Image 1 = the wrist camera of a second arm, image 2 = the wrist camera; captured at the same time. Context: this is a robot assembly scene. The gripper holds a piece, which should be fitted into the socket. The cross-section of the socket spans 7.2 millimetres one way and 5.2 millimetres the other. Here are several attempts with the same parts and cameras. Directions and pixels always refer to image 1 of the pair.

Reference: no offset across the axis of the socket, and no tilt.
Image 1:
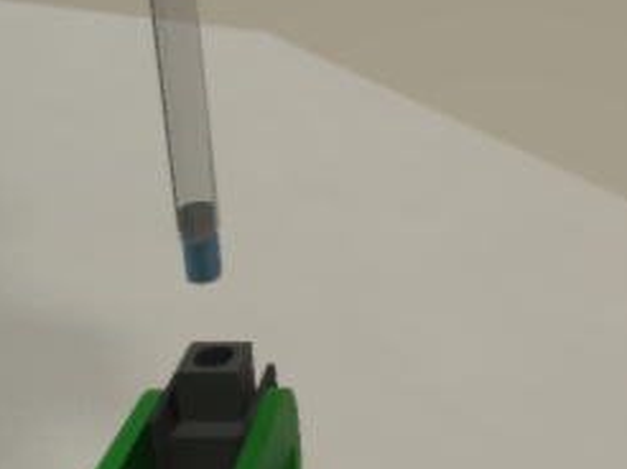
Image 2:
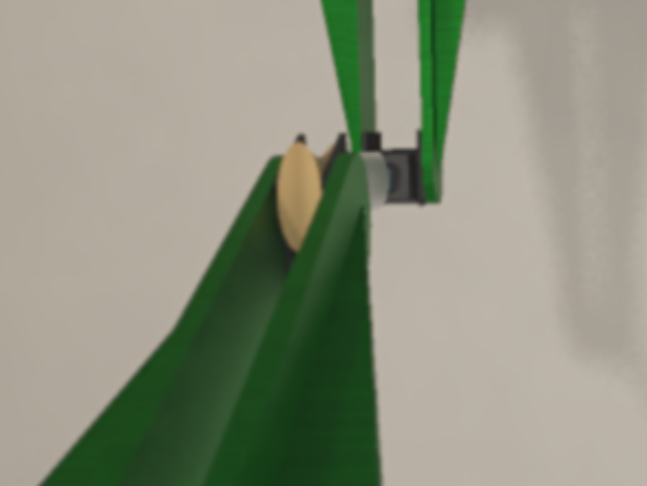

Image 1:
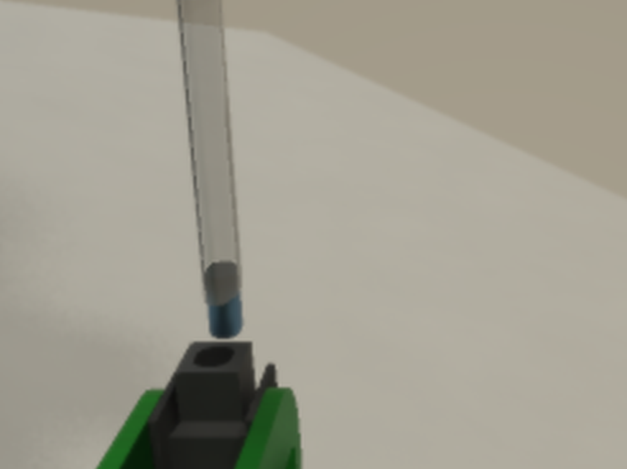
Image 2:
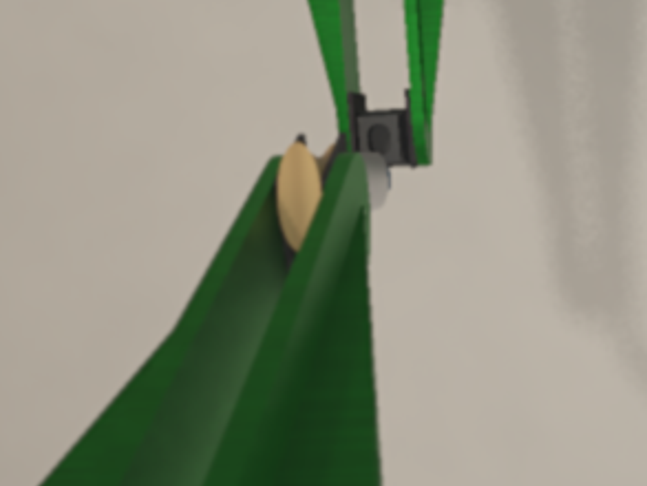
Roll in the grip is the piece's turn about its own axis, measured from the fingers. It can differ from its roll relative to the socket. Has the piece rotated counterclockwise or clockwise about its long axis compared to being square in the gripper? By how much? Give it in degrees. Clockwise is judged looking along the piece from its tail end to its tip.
Counterclockwise, 1°
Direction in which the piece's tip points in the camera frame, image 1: [-0.02, 0.90, 0.43]
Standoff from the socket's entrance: 0.3 mm

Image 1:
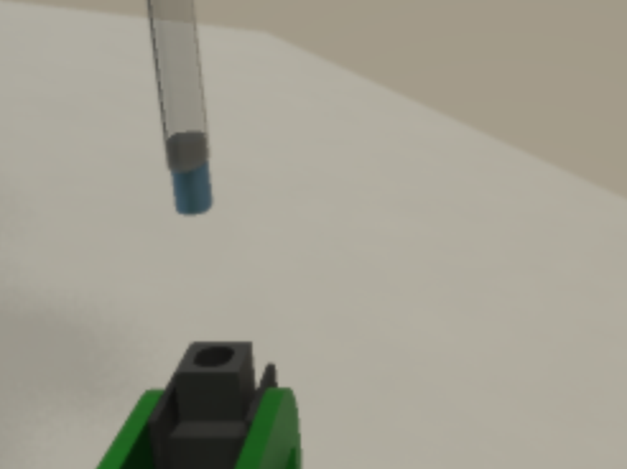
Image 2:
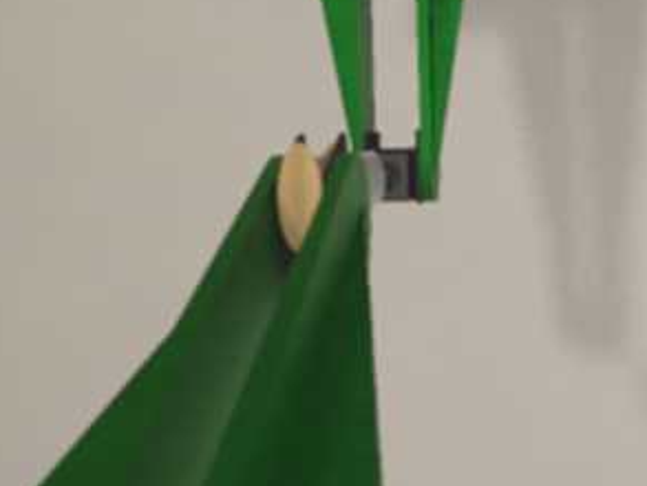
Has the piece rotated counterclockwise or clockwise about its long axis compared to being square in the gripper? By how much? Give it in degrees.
0°
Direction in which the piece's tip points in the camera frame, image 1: [0.01, 0.91, 0.41]
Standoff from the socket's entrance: 21.5 mm

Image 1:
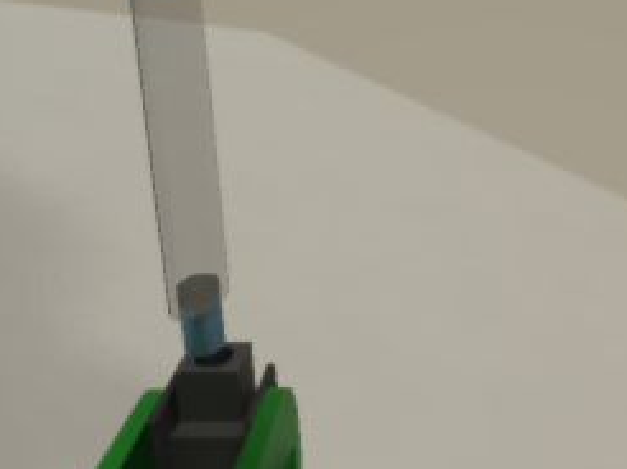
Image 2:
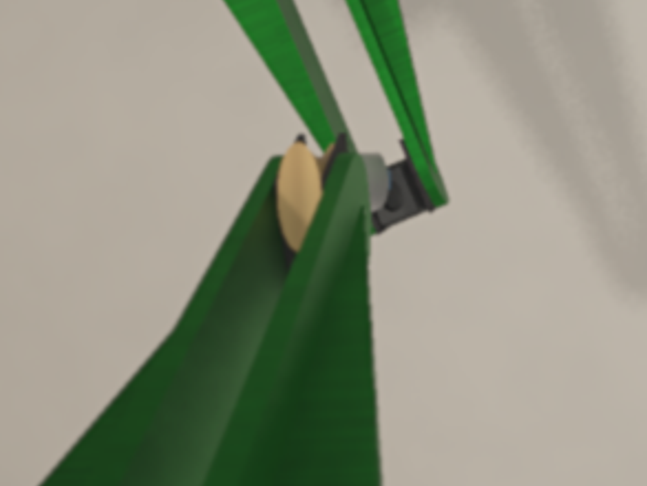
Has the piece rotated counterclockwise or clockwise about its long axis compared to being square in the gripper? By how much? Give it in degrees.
0°
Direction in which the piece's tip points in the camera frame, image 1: [0.00, 0.90, 0.43]
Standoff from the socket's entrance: 3.2 mm
